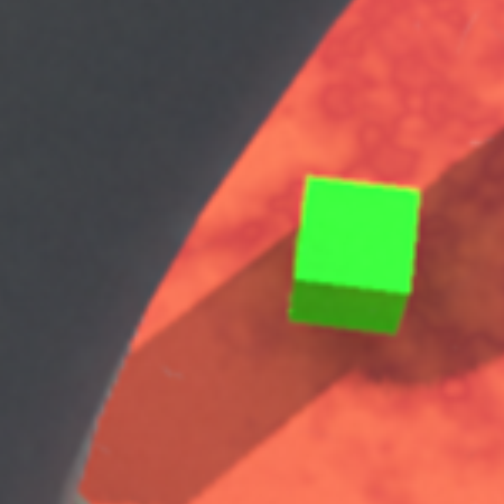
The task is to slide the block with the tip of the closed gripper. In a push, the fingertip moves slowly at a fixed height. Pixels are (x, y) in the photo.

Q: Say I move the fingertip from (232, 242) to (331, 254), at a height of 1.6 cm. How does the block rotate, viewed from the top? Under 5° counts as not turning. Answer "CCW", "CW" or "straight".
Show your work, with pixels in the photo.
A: In the photo, it goes mostly right.
The center of mass is at (352, 256).
The push's line passes through the center of mass.
Pushing right, through the center of mass, slides it with almost no turn.
Answer: straight
